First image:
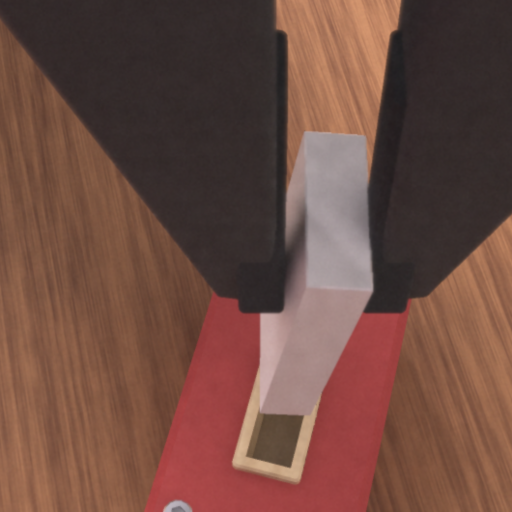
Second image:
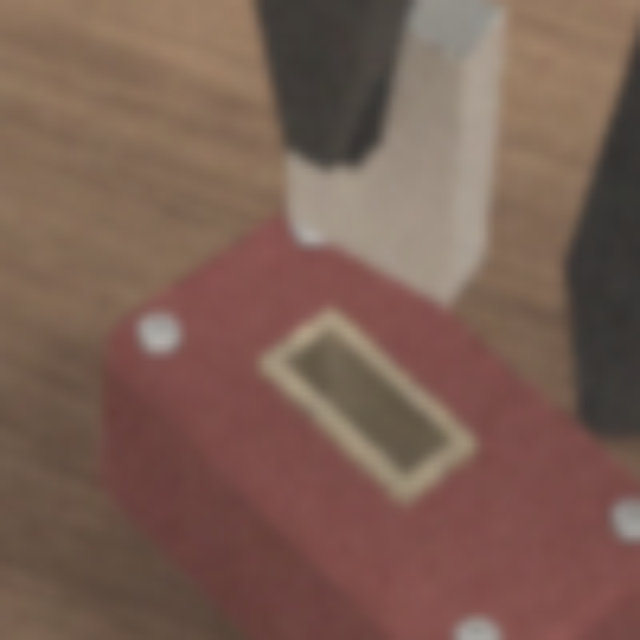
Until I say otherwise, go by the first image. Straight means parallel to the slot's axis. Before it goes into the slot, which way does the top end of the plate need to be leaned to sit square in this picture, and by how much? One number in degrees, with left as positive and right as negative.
6°

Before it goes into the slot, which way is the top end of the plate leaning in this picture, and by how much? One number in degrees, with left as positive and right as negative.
-6°

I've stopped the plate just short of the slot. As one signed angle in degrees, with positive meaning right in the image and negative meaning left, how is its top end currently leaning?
6°

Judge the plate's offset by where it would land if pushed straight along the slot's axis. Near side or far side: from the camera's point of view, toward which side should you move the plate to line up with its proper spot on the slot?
Far side

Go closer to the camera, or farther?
Farther.

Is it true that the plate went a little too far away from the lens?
No

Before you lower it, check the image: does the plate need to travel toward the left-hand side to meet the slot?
No

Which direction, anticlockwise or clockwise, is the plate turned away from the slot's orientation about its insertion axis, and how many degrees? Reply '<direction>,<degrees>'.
anticlockwise,14
